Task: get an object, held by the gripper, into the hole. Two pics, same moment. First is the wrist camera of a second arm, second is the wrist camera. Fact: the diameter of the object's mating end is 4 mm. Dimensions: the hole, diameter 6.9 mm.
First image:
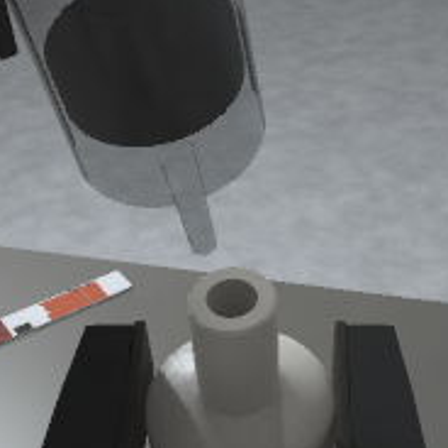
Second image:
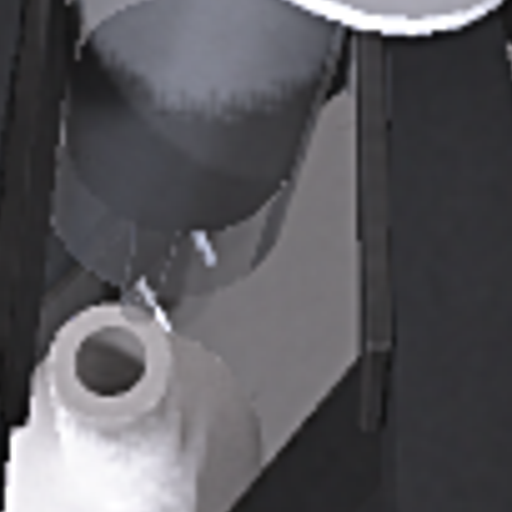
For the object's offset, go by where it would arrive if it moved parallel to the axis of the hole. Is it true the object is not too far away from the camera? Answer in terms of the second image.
Yes
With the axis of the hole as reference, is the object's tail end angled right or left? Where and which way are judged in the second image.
Right
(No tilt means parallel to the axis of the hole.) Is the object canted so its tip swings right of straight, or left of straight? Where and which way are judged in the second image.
Left
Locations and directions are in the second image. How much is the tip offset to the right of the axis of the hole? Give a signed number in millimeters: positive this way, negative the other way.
3
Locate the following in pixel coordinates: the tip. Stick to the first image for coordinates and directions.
(204, 245)
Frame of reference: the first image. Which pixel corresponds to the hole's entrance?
(231, 298)
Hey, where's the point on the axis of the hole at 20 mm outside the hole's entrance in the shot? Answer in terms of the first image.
(222, 184)
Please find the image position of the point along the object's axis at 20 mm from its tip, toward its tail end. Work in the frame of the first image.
(170, 134)
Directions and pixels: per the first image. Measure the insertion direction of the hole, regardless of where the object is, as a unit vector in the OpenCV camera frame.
[0.01, 0.74, 0.68]
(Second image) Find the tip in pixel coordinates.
(137, 308)
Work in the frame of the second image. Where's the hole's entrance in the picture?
(110, 360)
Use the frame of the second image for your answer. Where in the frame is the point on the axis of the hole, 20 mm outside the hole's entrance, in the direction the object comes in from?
(95, 261)
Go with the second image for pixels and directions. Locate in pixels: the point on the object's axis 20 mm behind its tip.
(166, 187)
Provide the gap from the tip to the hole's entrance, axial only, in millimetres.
12
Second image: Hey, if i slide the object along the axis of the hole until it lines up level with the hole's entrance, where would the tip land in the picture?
(144, 364)
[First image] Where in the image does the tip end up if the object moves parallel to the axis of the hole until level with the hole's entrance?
(210, 308)
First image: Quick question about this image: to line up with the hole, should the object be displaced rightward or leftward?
It should be displaced rightward.
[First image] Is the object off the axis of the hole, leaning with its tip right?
Yes
